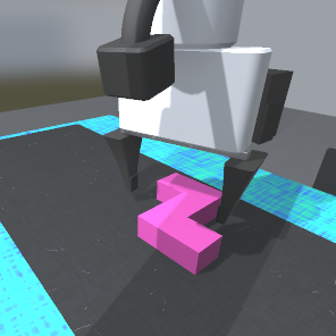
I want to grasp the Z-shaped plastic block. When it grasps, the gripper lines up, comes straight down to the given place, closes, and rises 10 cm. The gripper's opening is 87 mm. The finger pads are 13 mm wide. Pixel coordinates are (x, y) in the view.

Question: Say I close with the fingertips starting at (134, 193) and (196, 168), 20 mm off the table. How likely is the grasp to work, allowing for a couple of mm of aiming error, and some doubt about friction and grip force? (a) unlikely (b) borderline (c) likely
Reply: b
